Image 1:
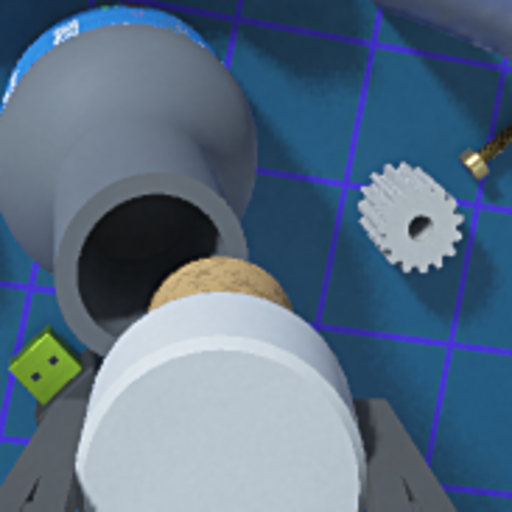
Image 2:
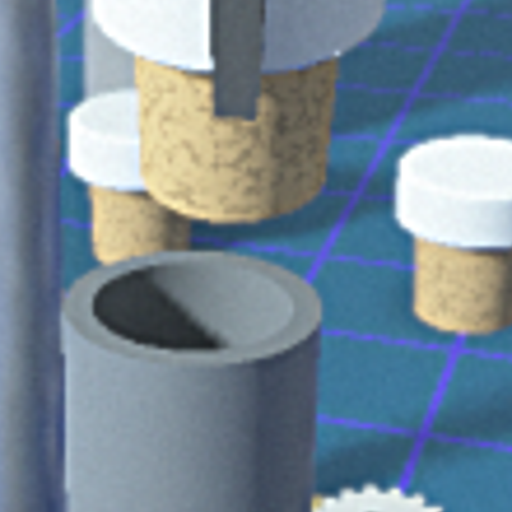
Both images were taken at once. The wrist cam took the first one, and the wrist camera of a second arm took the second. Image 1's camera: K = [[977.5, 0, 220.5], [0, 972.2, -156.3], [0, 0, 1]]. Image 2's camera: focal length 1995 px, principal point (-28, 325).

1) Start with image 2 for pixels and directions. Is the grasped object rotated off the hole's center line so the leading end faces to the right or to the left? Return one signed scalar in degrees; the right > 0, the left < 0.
0
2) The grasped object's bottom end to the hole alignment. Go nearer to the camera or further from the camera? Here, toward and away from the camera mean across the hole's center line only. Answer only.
nearer
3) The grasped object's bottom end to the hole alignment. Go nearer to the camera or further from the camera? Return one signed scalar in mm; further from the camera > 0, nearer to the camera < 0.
-8.1
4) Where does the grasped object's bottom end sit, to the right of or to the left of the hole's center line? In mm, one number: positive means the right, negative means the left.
4.3
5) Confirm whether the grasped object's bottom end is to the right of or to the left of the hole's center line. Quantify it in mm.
4.3 mm right
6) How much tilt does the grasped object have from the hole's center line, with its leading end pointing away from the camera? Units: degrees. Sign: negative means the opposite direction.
9
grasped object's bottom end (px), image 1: (221, 332)
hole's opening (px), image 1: (152, 269)
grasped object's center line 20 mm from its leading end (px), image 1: (221, 416)
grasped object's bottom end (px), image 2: (232, 170)
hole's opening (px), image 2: (191, 304)
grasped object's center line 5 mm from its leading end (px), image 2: (233, 133)
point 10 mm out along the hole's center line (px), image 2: (193, 225)
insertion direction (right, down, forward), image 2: [0.04, 0.89, 0.45]
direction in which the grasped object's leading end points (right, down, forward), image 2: [0.05, 0.80, 0.59]
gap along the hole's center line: 13.3 mm
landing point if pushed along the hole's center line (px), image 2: (230, 275)
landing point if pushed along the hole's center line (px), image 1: (206, 290)
